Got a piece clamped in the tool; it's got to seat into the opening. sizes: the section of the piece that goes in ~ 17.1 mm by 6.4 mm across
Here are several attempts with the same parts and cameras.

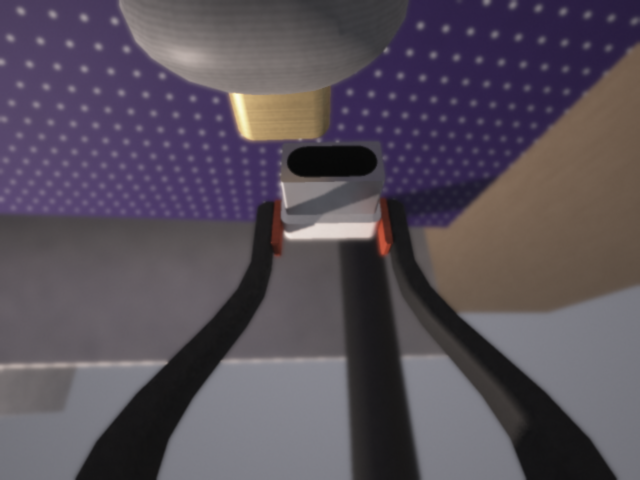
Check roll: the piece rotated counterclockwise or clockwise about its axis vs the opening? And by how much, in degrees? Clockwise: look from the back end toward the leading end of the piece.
Counterclockwise, 1°
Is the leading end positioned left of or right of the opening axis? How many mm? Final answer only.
Left, 9.2 mm
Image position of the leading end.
(284, 129)
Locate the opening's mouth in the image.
(331, 160)
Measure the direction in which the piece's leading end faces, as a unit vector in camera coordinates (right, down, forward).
[0.02, 0.54, 0.84]

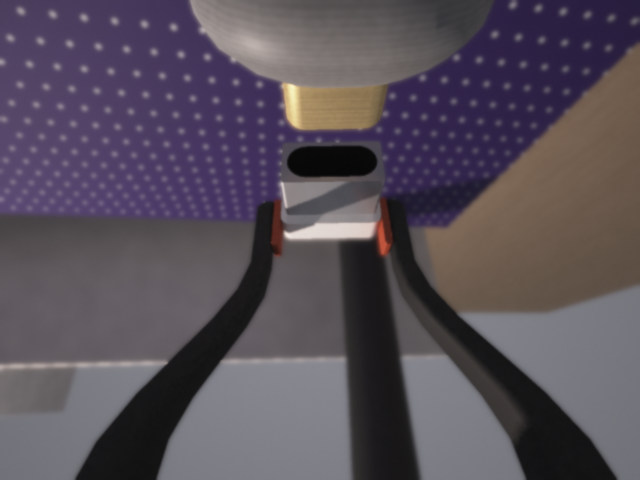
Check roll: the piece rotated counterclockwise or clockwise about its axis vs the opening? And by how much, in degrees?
0°
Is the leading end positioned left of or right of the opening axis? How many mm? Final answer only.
0.0 mm
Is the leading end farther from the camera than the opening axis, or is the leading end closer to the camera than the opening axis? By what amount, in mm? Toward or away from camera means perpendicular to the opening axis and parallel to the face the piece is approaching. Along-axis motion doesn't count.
0.0 mm
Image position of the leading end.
(333, 117)
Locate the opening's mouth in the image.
(331, 160)
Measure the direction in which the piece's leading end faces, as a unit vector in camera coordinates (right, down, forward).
[0.02, 0.46, 0.89]

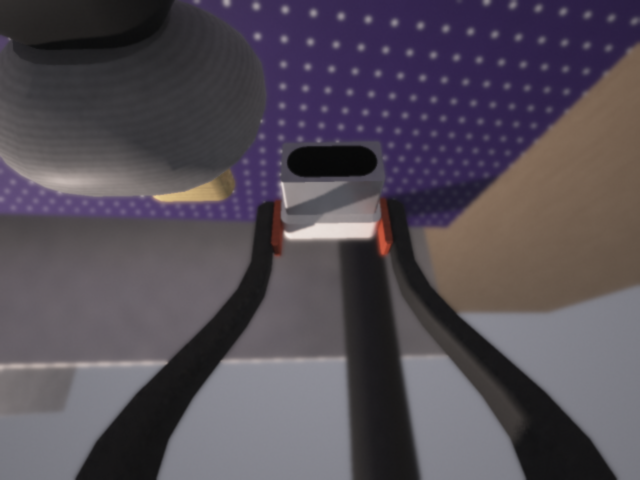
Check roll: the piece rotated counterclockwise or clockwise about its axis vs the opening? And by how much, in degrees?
0°
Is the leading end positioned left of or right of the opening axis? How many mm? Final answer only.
Left, 29.1 mm
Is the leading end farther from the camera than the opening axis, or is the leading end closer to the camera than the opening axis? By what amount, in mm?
Closer, 0.1 mm
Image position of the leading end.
(194, 189)
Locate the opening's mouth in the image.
(331, 160)
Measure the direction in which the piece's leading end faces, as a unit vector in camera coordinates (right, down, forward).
[0.02, 0.46, 0.89]

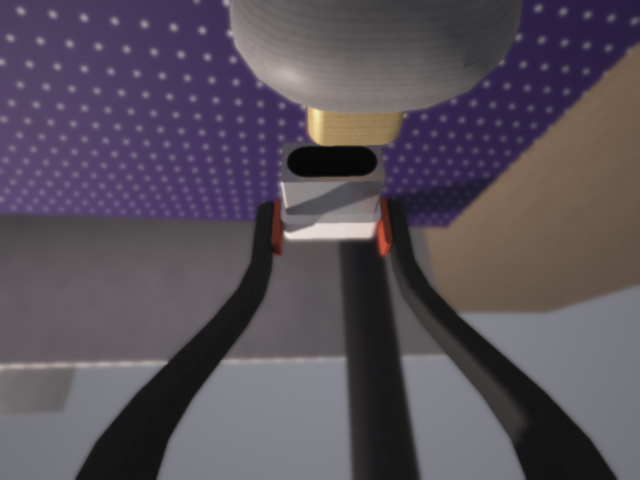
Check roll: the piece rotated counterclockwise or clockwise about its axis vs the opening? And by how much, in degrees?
0°
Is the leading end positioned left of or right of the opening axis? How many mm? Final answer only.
Right, 3.8 mm
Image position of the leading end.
(353, 133)
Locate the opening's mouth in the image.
(331, 160)
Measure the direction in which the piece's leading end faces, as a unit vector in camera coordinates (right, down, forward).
[0.01, 0.46, 0.89]

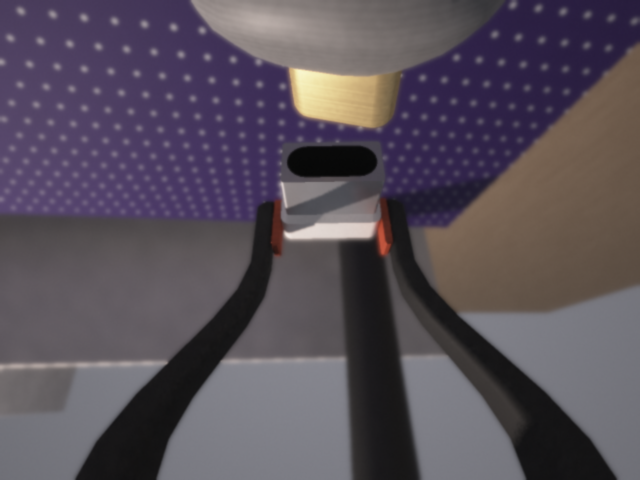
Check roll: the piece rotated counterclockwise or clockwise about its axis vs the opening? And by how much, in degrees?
Clockwise, 19°
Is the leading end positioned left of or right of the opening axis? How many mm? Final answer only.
Right, 1.5 mm
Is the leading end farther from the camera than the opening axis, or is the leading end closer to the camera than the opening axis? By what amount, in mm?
Closer, 1.8 mm
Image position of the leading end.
(342, 110)
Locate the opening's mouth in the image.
(331, 160)
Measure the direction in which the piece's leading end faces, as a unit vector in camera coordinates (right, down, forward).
[0.07, 0.46, 0.88]

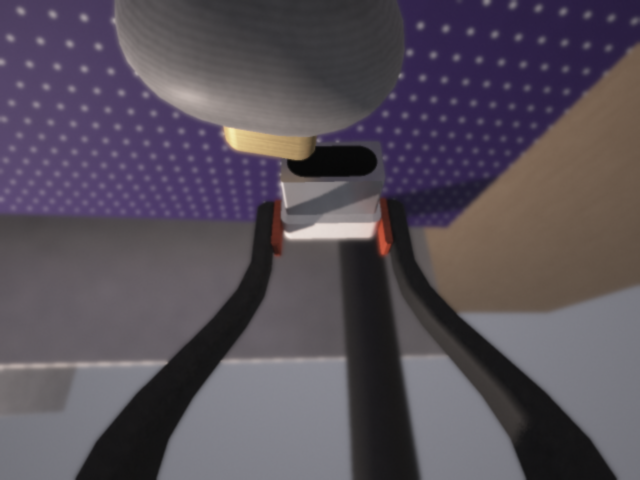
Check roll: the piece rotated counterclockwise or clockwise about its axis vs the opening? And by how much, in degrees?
Clockwise, 6°
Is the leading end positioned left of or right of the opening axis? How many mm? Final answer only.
Left, 12.1 mm
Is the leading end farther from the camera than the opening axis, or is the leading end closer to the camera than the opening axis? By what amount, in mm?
Closer, 0.9 mm
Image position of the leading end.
(270, 143)
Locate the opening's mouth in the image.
(331, 160)
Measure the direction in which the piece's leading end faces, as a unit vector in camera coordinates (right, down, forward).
[-0.12, 0.43, 0.89]

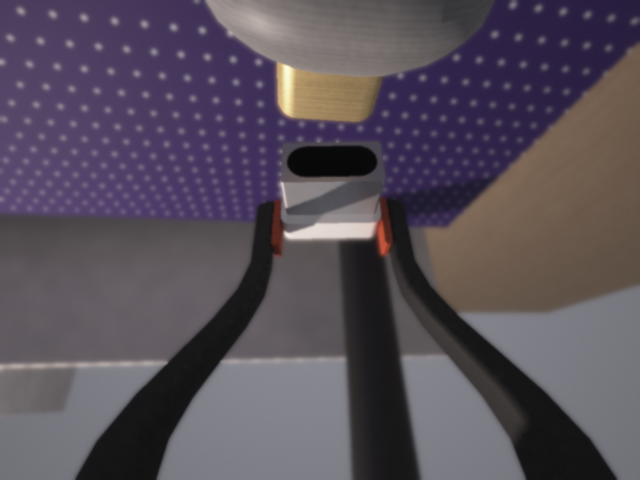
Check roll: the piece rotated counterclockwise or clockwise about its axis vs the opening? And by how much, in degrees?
0°
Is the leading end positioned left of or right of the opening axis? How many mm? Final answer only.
Left, 1.6 mm
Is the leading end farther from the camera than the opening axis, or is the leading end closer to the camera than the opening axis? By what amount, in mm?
Farther, 1.2 mm
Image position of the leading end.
(325, 108)
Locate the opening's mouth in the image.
(331, 160)
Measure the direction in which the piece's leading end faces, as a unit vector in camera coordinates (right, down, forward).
[-0.08, 0.46, 0.88]

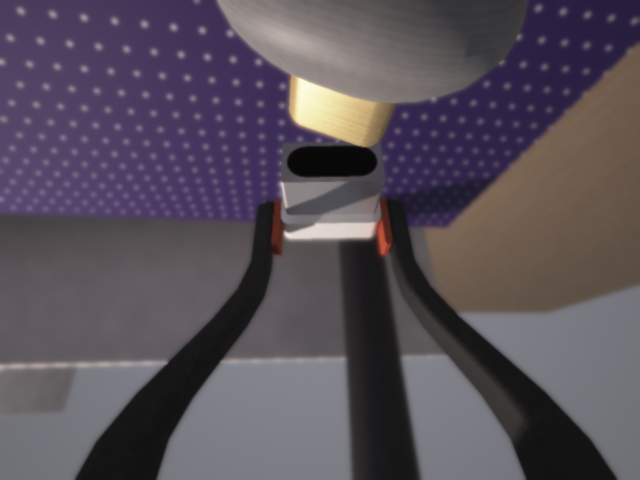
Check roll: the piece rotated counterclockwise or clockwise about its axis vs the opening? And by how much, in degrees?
Clockwise, 20°
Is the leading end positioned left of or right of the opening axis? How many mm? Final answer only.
Right, 0.3 mm
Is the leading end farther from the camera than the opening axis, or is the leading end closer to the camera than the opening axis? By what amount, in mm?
Closer, 2.4 mm
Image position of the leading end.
(335, 124)
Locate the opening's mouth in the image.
(331, 160)
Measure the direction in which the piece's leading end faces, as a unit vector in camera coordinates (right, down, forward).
[-0.12, 0.47, 0.87]
